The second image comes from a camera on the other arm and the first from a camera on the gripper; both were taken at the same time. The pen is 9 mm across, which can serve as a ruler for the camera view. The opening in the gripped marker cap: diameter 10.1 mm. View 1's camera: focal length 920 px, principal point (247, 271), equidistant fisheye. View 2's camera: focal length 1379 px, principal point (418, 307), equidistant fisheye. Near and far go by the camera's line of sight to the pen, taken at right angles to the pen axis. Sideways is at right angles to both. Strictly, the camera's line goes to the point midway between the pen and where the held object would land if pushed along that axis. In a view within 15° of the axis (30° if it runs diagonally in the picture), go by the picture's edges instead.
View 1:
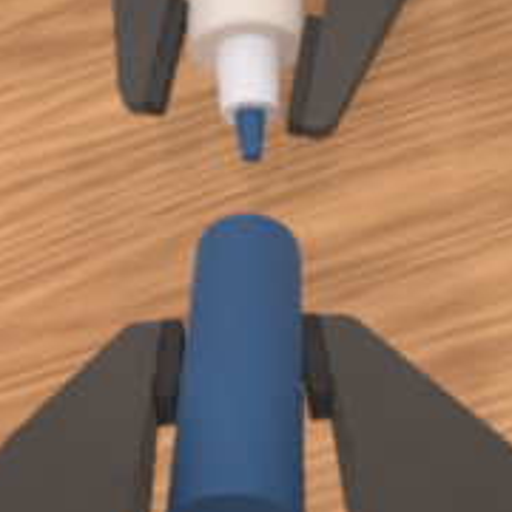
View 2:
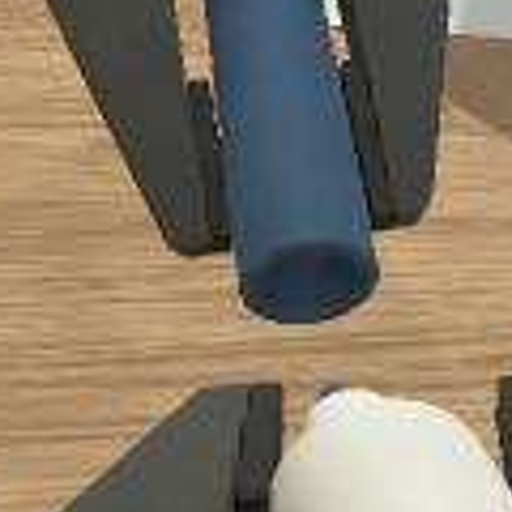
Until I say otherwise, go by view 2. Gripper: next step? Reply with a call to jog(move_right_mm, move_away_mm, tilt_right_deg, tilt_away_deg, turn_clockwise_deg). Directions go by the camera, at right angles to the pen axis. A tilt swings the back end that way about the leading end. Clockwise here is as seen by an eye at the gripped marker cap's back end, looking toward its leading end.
jog(-2.3, 3.5, -13, 30, 0)
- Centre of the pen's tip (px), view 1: (252, 158)
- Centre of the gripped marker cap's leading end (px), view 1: (248, 254)
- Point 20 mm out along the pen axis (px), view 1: (258, 301)
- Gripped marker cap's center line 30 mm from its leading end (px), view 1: (239, 439)
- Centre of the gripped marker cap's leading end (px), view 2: (310, 286)
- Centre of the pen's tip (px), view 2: (333, 398)
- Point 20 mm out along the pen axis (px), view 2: (293, 308)
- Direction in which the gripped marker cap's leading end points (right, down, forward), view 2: [0.18, 0.81, -0.55]
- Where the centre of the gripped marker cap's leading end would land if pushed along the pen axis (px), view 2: (342, 352)
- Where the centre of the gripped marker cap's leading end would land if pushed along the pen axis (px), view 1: (243, 145)

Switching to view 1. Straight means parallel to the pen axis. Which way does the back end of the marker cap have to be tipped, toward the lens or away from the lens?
Away from the lens
